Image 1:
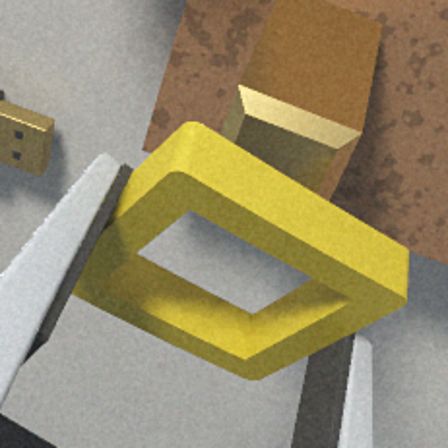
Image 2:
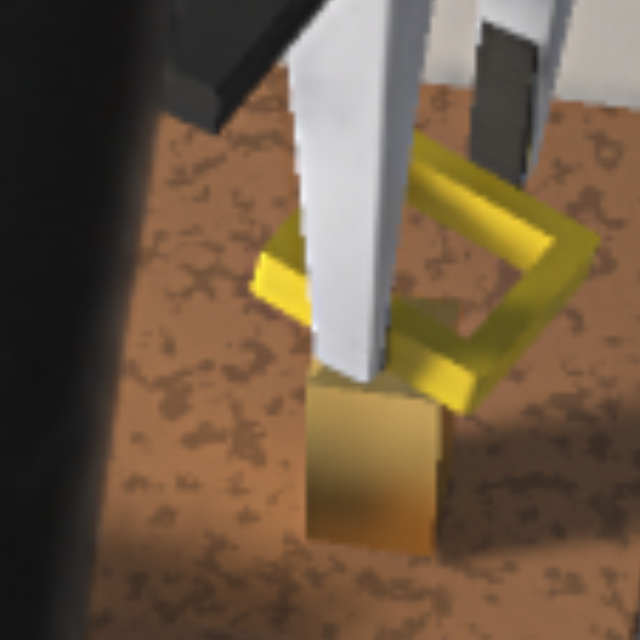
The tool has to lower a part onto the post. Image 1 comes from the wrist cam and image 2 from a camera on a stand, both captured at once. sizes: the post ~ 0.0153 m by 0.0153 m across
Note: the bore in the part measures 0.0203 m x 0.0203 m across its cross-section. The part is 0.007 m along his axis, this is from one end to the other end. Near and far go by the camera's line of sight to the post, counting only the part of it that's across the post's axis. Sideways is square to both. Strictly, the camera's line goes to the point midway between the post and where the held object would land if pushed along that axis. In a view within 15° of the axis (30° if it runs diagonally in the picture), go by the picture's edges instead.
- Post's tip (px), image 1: [276, 167]
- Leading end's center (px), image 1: [230, 245]
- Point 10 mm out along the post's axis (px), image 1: [260, 220]
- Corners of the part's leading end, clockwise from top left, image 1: [64, 236], [191, 114], [415, 251], [261, 338]
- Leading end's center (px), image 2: [419, 284]
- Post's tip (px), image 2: [384, 330]
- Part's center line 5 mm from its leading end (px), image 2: [430, 253]
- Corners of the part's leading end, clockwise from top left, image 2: [372, 154], [589, 278], [468, 420], [246, 291]
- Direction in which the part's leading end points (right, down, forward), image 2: [-0.19, 0.59, 0.78]
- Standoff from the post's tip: 11.1 mm
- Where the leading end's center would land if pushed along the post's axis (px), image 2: [416, 348]
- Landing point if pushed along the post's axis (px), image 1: [250, 185]
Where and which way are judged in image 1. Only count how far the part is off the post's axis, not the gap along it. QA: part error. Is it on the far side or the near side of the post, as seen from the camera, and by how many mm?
Far side, 3.9 mm
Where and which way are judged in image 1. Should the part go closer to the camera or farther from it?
Closer
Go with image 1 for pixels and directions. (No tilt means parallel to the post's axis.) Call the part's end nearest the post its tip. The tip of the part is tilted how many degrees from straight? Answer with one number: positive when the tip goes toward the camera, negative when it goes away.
+12°
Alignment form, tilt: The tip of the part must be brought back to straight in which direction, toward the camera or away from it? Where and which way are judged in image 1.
The tip must be brought back 12° away from the camera.
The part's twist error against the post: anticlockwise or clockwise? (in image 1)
The twist error is clockwise.
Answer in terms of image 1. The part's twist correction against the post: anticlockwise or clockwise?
The twist correction is anticlockwise.
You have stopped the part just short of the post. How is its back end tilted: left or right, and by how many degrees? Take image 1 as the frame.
Right, 5°
